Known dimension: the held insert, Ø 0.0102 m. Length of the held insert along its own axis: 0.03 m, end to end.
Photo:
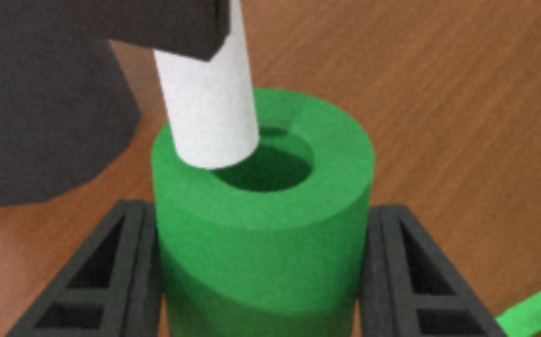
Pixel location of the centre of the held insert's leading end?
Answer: (217, 141)
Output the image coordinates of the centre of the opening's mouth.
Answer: (263, 153)
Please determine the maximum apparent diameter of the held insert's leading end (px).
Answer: 83 px
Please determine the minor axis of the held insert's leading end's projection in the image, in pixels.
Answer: 51 px
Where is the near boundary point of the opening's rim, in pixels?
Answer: (264, 188)
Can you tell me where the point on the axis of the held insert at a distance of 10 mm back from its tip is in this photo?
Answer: (204, 72)
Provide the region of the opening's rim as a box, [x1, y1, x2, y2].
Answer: [210, 121, 315, 187]
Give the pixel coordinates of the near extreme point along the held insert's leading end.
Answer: (216, 167)
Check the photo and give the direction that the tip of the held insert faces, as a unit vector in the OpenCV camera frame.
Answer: [0.12, 0.69, 0.72]
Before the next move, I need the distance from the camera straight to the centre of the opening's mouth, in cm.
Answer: 11.5 cm
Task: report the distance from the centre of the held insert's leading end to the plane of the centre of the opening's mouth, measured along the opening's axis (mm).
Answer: 1 mm
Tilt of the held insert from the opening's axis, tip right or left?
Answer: right
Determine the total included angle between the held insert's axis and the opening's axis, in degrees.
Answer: 7.1°
